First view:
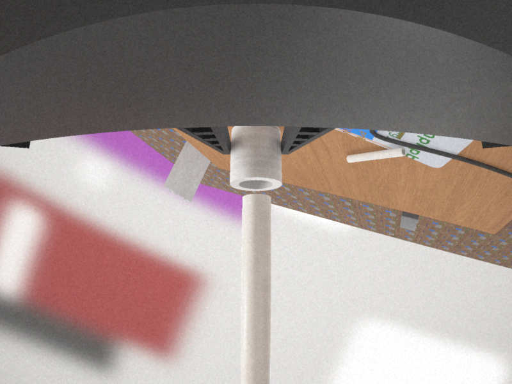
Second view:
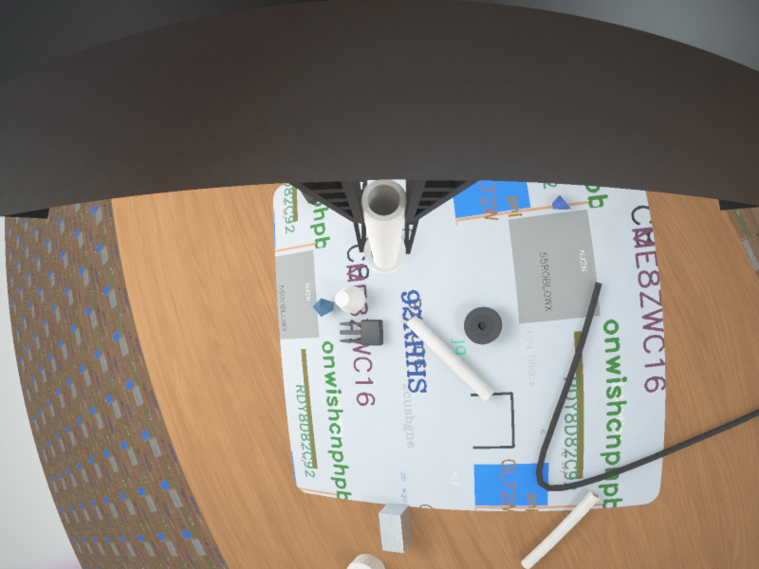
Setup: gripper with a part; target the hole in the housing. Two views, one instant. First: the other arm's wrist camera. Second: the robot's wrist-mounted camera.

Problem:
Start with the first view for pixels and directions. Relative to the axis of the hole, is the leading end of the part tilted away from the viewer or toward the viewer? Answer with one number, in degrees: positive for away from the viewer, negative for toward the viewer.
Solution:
3

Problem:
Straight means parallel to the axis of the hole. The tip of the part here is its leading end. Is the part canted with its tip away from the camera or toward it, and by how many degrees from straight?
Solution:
Tip away from the camera, 3°
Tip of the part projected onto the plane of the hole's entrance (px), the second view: [385, 257]
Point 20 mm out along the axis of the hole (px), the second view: [384, 247]
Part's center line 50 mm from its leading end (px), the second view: [384, 239]
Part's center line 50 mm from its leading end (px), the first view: [256, 314]
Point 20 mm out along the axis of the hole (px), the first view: [255, 231]

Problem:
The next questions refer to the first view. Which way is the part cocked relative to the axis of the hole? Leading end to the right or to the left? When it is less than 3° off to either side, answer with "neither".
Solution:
neither
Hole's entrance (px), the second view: [384, 251]
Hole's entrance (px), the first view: [255, 184]
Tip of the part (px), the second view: [385, 257]
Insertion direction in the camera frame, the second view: [0.01, 0.02, 1.00]
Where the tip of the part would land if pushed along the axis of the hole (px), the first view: [256, 186]
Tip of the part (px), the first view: [256, 197]

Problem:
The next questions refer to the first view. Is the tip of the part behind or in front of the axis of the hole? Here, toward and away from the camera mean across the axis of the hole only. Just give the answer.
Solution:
Behind

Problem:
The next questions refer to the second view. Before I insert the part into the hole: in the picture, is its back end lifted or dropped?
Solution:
Lifted

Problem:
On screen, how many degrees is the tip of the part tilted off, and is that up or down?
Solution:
3°, down
